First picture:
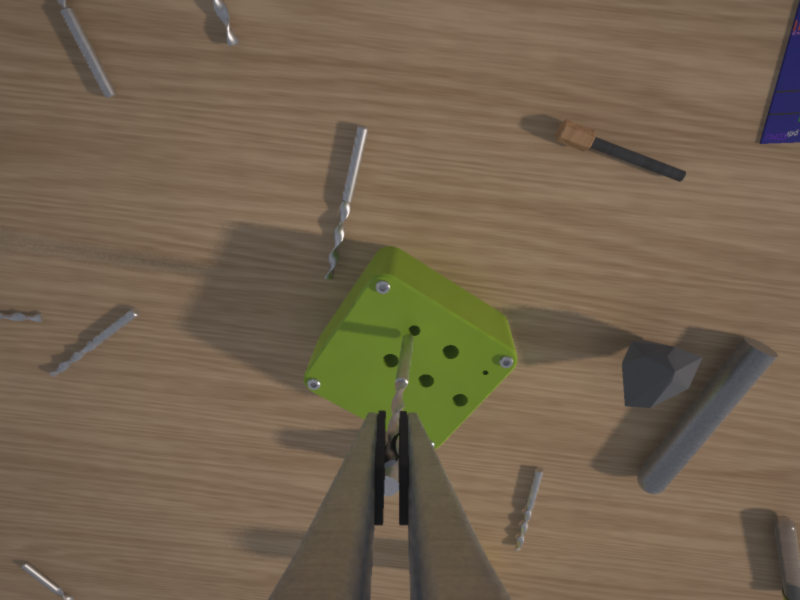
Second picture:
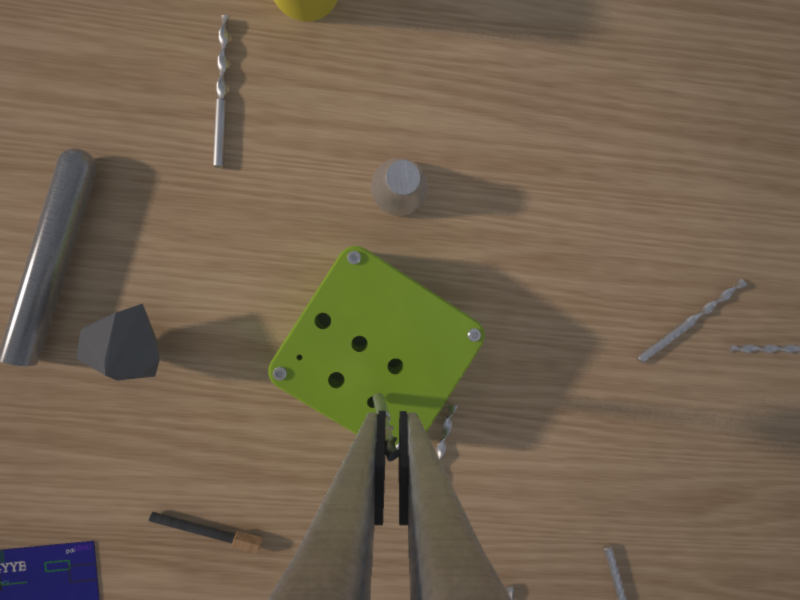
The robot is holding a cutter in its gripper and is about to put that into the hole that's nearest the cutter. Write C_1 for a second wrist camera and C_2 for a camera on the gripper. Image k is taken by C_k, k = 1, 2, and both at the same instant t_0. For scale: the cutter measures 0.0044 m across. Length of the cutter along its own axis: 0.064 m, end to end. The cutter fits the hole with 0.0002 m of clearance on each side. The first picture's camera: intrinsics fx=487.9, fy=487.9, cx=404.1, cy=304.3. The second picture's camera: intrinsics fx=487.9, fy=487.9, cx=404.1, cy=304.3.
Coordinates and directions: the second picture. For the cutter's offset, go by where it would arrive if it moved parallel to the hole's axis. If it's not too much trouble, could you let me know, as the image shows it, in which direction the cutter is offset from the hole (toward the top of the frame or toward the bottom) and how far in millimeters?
Toward the top of the frame, 2.3 mm

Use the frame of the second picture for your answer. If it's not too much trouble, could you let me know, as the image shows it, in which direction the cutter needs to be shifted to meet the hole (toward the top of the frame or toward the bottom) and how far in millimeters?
Toward the bottom of the frame, 2.3 mm

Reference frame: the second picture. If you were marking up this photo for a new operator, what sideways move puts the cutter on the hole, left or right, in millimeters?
Left, 2.3 mm

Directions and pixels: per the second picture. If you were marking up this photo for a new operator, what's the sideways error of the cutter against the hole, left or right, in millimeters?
Right, 2.3 mm

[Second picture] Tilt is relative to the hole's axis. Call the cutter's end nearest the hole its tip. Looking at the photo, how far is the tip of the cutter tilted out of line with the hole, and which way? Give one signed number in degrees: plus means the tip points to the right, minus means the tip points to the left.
-2°

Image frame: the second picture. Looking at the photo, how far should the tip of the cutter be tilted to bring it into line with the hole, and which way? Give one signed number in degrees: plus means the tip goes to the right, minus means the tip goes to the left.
2°
